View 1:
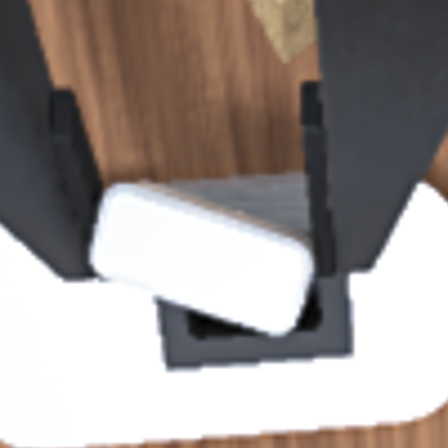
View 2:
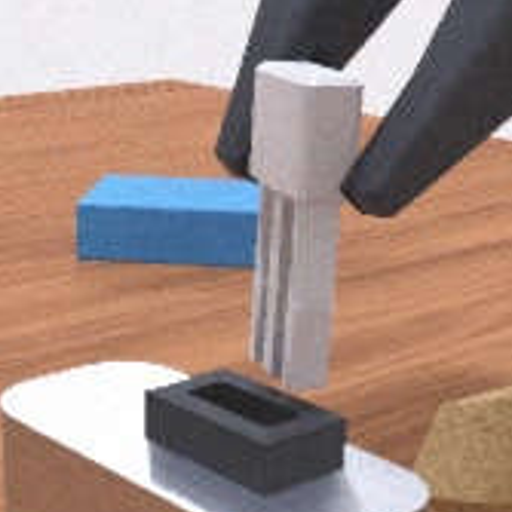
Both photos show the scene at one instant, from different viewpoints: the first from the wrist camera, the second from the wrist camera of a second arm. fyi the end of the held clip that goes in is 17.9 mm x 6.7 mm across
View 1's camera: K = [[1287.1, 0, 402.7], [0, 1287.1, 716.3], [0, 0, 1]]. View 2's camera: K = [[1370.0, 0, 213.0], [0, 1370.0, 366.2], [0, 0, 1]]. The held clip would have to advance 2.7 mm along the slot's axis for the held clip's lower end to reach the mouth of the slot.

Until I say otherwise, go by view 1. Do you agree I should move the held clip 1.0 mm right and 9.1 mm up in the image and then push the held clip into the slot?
Not yet. That move goes the wrong way. Swing the held clip's back end 2.6° down in the image, pivoting on its tip. Turn it 22.1° counterclockwise, as seen from its back end. Move the held clip 1.0 mm right and 9.1 mm down in the image. Then slide it straight in.
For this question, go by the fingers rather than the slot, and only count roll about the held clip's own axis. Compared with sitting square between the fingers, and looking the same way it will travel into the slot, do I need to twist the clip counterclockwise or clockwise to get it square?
counterclockwise
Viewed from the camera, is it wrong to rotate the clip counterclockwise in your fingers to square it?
No
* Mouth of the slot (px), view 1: (252,306)
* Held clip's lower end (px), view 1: (240,239)
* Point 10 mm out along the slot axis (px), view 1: (246,317)
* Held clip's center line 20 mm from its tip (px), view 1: (226,247)
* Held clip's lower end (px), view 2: (286,373)
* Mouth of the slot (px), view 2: (243,403)
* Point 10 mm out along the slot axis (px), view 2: (245,341)
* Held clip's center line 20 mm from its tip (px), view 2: (295,248)
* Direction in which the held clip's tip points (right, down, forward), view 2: [-0.05, 0.95, 0.31]
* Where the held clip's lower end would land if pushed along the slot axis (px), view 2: (285,389)
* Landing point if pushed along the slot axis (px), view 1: (242,237)
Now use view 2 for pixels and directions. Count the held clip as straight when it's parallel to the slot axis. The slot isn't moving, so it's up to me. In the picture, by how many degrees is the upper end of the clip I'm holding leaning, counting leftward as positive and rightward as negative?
-2.1°
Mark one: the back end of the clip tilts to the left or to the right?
right
